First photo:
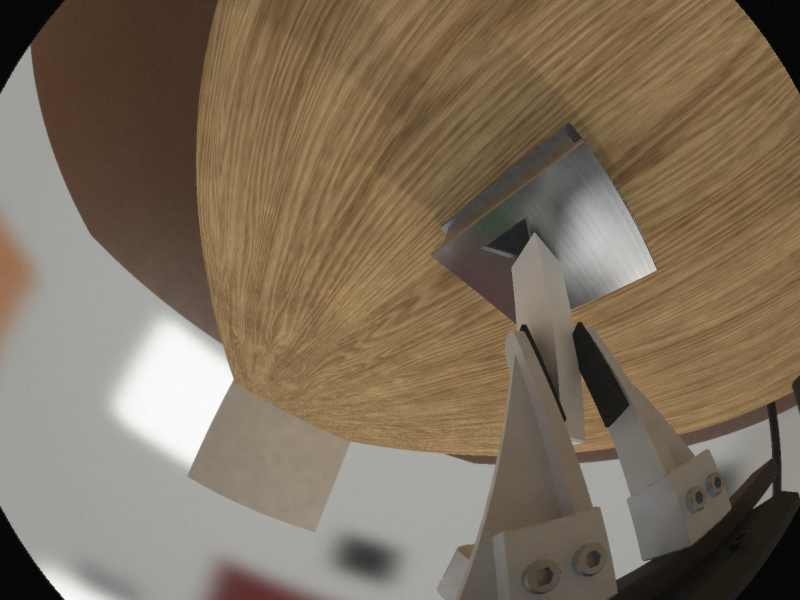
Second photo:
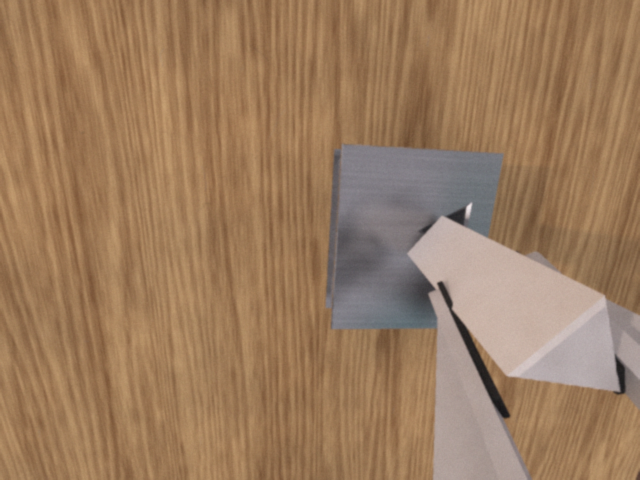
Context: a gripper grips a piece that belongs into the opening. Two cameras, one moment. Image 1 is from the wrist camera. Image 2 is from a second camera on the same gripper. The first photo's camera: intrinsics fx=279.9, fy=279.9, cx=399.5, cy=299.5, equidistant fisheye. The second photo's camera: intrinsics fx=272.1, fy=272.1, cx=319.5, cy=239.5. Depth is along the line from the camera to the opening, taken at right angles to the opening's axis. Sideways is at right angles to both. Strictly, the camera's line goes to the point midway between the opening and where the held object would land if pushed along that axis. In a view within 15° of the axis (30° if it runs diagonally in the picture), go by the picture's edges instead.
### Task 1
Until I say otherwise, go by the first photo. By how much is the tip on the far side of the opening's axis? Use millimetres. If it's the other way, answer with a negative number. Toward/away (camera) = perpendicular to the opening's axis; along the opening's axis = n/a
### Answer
3
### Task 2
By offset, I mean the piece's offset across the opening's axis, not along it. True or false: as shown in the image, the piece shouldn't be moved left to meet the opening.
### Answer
False
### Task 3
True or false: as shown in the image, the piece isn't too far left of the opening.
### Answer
True
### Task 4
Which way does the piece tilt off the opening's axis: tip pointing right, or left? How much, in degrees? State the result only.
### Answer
7 degrees left
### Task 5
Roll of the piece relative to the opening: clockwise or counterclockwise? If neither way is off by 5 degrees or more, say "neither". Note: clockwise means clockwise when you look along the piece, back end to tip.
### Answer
counterclockwise
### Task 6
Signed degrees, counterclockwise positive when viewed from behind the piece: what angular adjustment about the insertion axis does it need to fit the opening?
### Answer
-25
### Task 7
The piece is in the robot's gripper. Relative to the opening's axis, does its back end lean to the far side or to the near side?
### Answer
far side
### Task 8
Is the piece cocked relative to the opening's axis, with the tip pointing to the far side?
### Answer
no
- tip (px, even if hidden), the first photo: [535, 253]
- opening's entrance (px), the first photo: [514, 244]
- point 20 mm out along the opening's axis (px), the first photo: [512, 286]
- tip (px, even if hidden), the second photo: [434, 243]
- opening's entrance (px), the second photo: [450, 232]
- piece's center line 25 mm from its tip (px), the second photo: [465, 268]
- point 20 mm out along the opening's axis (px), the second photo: [487, 245]
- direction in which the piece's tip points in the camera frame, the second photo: [0.04, -0.27, 0.96]
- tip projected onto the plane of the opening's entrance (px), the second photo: [432, 242]
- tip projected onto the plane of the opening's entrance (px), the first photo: [534, 251]
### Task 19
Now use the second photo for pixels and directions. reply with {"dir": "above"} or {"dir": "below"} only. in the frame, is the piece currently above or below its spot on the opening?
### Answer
{"dir": "below"}
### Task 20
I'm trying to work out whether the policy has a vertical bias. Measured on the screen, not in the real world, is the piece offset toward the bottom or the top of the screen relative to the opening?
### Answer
Bottom
